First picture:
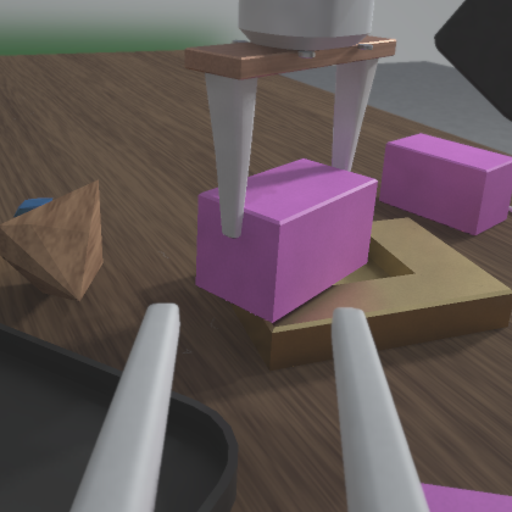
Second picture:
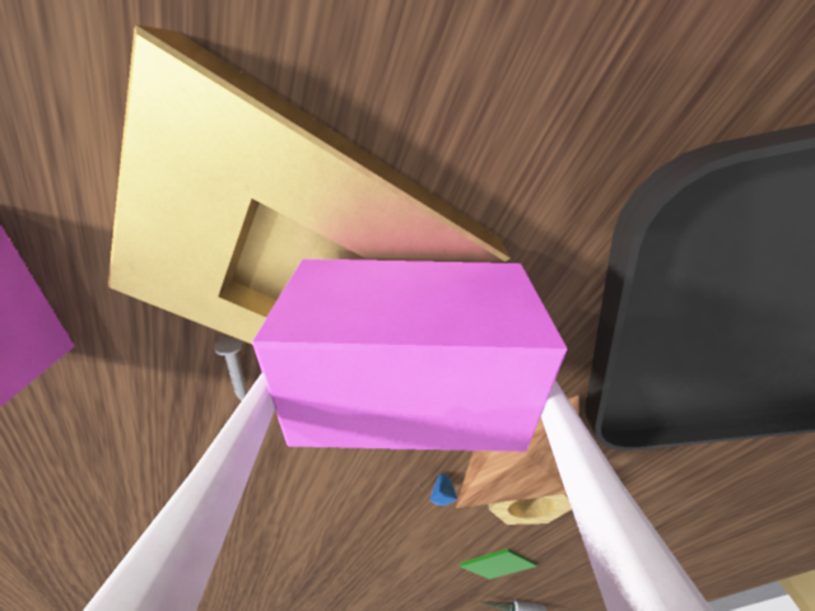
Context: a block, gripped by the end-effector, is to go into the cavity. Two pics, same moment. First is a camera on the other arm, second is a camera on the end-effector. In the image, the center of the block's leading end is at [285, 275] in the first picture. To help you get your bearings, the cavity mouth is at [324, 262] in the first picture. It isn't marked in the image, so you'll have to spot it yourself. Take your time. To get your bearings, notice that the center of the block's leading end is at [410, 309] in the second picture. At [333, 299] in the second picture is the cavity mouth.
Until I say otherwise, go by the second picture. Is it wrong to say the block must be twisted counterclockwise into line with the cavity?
Yes

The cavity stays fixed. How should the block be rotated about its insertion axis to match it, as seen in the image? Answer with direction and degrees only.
clockwise 31 degrees

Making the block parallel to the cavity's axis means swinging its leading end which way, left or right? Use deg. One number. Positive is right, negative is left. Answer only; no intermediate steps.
-1

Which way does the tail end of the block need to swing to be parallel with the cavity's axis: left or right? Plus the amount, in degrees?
Right, 1°

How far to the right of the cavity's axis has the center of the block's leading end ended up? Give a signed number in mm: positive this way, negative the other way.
23.6

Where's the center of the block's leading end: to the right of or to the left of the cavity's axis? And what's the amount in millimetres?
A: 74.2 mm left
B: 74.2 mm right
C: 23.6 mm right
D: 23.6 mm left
C
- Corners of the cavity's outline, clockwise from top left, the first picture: [237, 250], [369, 235], [415, 273], [268, 294]
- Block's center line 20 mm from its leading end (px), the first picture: [289, 225]
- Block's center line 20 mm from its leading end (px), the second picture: [409, 356]
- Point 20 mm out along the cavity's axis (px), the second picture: [318, 343]
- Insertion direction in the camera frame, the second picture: [0.01, -0.58, 0.82]
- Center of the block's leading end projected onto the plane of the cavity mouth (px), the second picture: [410, 305]
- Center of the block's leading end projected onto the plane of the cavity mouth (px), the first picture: [285, 281]

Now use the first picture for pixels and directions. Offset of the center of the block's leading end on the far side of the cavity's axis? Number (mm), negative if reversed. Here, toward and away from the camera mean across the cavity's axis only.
-19.0
